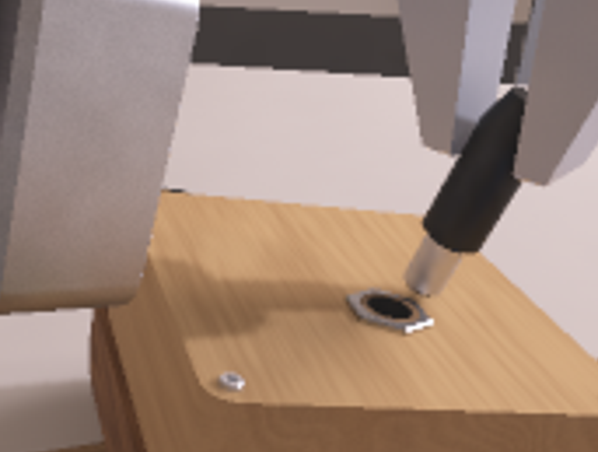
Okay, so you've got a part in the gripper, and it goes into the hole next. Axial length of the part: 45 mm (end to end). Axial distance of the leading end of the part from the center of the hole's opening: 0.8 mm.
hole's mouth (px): (389, 307)
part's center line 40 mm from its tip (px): (518, 122)
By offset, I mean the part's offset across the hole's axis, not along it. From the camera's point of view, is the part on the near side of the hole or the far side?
The far side.
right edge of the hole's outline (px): (412, 314)
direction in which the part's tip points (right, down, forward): [-0.31, 0.71, 0.63]
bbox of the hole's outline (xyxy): [366, 296, 413, 319]
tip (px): (419, 288)
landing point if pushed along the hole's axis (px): (418, 291)
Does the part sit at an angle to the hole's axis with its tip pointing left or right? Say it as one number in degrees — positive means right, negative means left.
-10
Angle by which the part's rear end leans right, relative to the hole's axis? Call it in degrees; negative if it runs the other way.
+10
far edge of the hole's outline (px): (392, 298)
